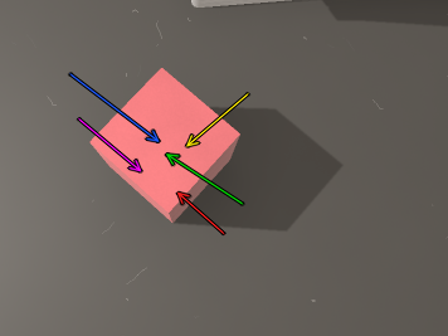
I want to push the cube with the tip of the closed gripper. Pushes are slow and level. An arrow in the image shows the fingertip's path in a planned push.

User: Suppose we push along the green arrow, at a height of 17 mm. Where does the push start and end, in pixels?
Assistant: From [242, 203] to [167, 154]

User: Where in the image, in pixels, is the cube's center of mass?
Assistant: [167, 152]

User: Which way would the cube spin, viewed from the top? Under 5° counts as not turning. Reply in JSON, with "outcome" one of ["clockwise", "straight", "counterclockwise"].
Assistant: {"outcome": "straight"}
